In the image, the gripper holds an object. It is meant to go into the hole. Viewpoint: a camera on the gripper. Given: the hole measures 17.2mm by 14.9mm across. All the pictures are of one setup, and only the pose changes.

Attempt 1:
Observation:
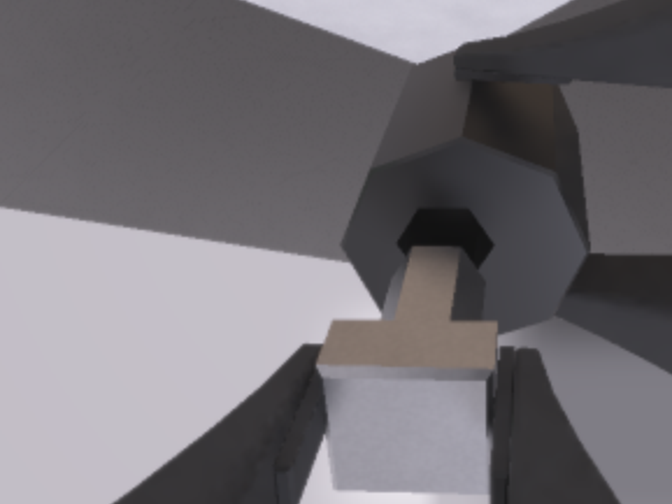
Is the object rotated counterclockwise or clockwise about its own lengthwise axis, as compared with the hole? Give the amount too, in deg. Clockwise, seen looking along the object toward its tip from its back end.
0°
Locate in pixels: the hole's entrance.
(445, 244)
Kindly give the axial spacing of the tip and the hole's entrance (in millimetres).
9.2

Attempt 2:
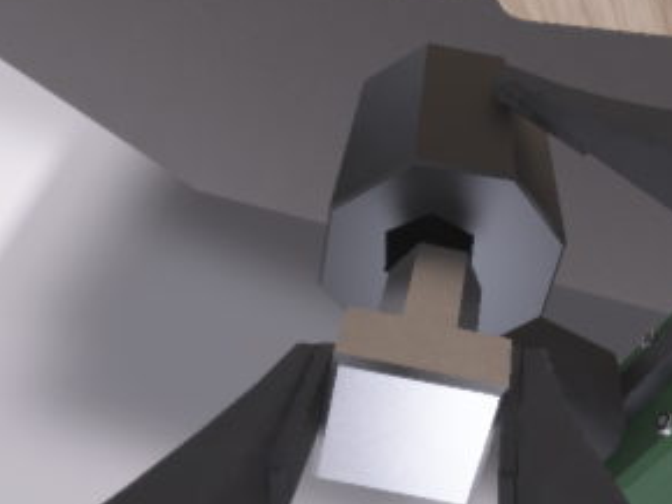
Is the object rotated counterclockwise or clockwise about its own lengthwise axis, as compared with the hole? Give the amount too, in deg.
22° counterclockwise
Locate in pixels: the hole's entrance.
(428, 253)
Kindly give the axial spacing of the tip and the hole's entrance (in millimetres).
7.0

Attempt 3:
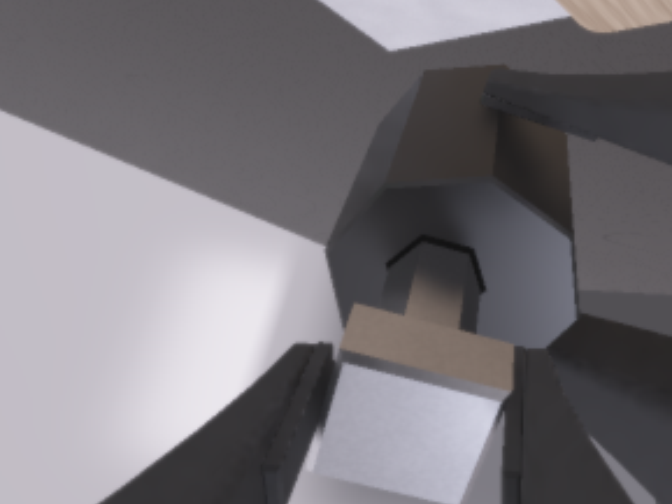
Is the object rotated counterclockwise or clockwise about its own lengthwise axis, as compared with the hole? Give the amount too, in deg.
0°
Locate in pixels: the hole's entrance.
(436, 277)
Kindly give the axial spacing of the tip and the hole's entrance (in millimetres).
0.8

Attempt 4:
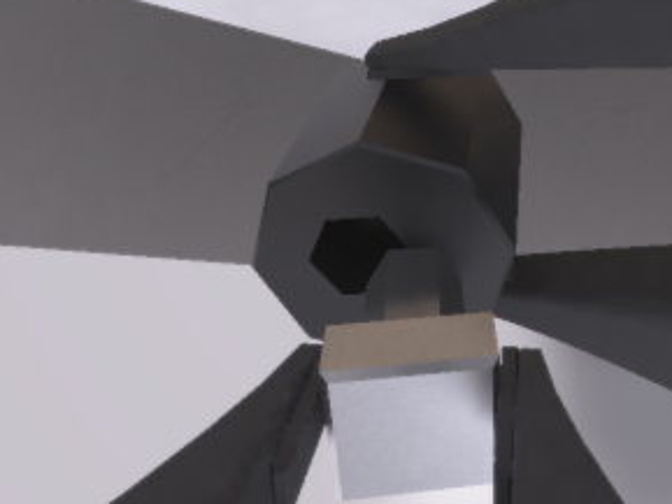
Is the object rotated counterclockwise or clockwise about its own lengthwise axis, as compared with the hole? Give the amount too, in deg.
6° clockwise
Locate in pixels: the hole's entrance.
(360, 256)
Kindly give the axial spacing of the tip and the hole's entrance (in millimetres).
1.3

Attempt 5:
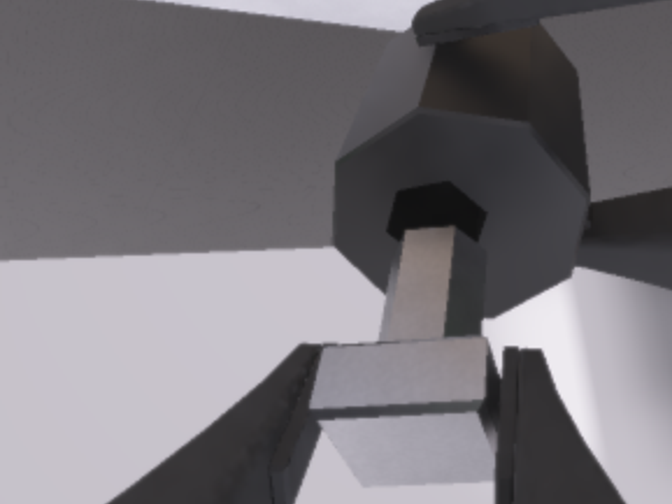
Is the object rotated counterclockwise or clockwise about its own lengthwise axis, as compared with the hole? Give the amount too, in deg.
6° clockwise
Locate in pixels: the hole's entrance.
(436, 222)
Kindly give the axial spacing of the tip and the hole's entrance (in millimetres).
4.1

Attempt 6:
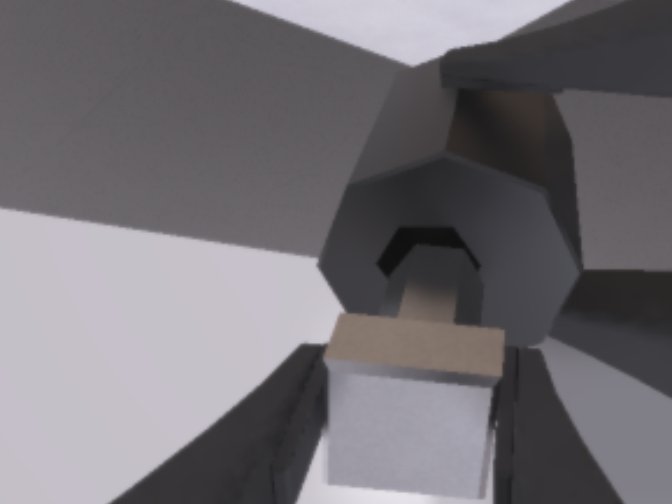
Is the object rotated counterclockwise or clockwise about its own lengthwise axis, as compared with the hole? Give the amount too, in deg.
6° clockwise
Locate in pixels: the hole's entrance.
(428, 264)
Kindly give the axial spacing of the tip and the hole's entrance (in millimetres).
1.1

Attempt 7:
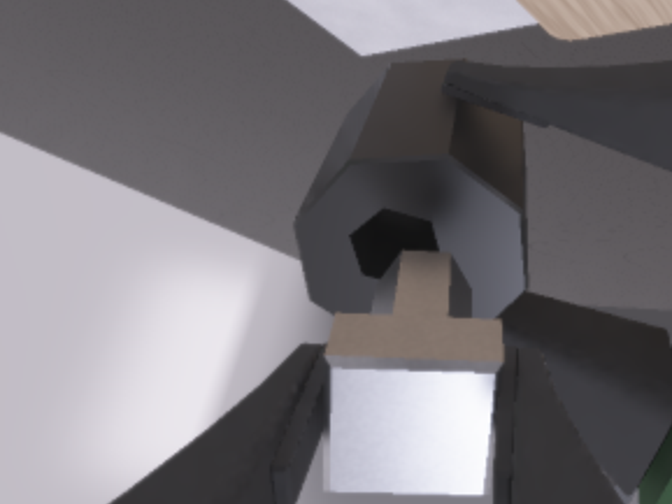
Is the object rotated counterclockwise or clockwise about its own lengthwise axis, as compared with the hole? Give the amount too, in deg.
13° counterclockwise
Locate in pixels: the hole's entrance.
(396, 248)
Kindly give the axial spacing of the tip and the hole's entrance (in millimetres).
11.5

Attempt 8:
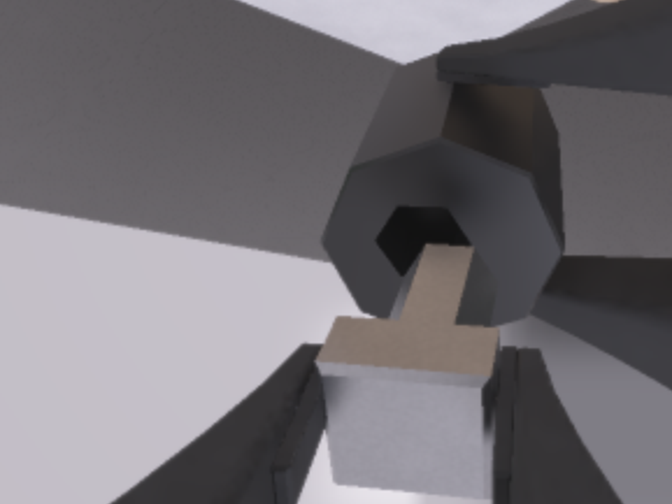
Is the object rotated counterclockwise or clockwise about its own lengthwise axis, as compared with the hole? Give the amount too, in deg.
1° counterclockwise
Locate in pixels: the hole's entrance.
(423, 242)
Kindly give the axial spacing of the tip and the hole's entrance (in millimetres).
11.5
